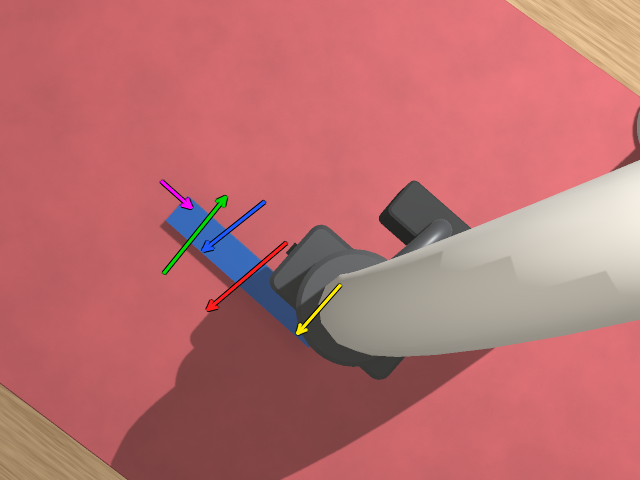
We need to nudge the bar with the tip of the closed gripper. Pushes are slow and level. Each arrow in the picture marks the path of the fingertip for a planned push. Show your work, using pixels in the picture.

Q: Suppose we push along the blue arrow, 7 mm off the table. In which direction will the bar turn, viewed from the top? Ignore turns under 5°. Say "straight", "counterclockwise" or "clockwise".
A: Center of mass: [248, 271]
Path: [264, 202] to [203, 250]
Looking along the push, its line passes 39 mm right of the center of mass.
Pushing on the right turns it counterclockwise.
Answer: counterclockwise
